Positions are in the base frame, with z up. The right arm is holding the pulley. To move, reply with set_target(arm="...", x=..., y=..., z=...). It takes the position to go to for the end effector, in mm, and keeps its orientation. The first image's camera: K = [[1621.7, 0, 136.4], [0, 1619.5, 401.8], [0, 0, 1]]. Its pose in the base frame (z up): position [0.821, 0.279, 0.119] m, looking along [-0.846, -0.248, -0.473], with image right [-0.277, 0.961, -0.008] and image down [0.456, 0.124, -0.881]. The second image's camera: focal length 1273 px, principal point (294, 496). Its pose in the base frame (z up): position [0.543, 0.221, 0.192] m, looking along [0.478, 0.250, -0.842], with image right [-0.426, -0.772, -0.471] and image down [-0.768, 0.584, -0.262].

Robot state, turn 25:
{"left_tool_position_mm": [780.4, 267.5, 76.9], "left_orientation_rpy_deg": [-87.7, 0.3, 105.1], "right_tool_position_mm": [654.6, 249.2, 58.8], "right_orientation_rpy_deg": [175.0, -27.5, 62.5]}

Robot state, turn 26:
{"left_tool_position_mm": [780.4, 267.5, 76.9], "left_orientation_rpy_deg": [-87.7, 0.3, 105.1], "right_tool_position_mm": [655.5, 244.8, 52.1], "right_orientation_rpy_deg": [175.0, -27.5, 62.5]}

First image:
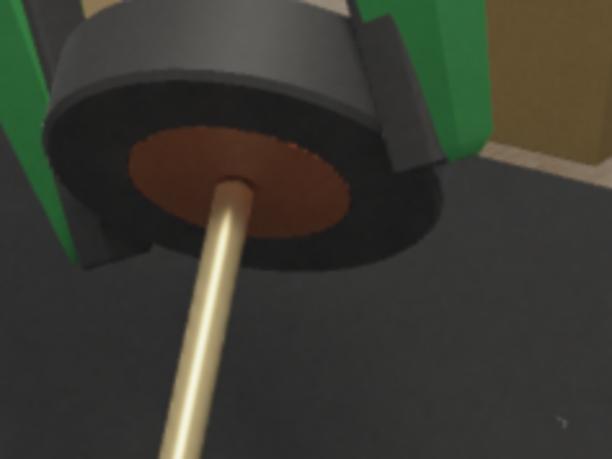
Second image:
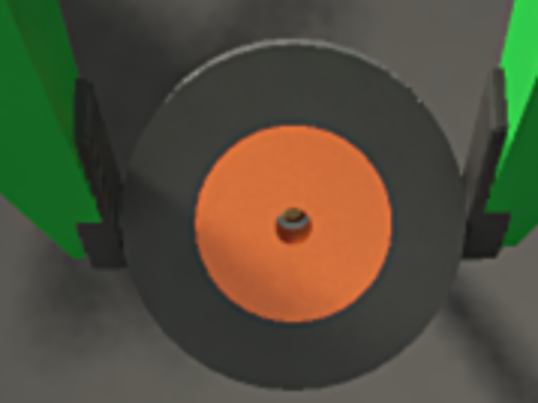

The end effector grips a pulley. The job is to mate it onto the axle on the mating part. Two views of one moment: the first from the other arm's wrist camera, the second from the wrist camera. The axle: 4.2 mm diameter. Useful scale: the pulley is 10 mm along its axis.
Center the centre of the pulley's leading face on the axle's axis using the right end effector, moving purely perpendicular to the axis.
set_target(arm="right", x=655.7, y=244.6, z=52.3)
